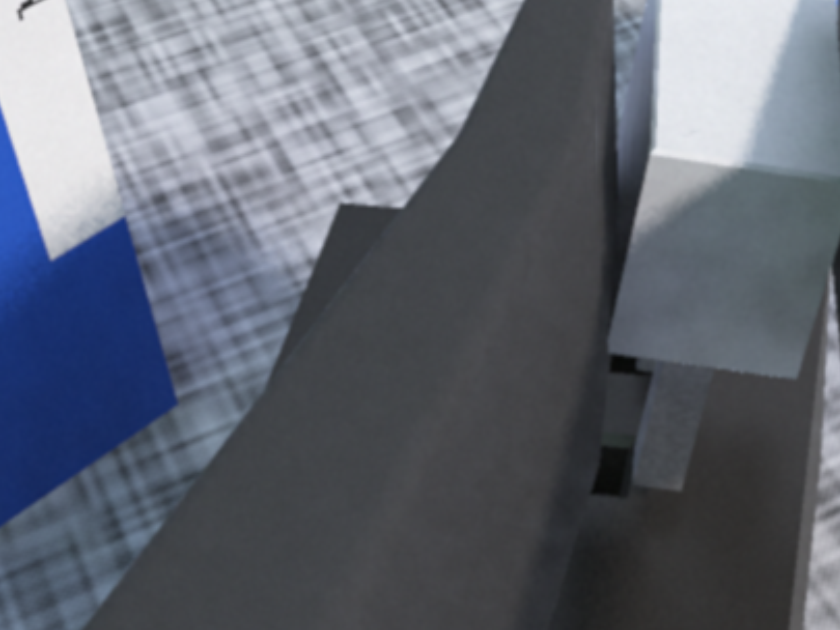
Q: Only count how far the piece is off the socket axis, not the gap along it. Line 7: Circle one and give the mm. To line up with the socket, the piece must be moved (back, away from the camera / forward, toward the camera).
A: Back, away from the camera, 3 mm
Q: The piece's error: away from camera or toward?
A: Toward the camera.
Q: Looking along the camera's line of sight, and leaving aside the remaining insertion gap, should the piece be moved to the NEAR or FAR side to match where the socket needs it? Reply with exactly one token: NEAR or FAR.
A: FAR
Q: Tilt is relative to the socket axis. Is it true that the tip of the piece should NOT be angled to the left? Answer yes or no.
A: yes
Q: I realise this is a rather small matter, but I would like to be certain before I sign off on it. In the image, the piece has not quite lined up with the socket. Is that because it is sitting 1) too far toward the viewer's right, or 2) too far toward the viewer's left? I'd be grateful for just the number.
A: 1
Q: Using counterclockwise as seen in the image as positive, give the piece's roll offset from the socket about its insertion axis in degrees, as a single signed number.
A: 7
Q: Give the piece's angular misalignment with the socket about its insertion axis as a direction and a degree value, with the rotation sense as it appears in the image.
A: anticlockwise 7 deg
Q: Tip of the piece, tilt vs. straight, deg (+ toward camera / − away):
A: 4°
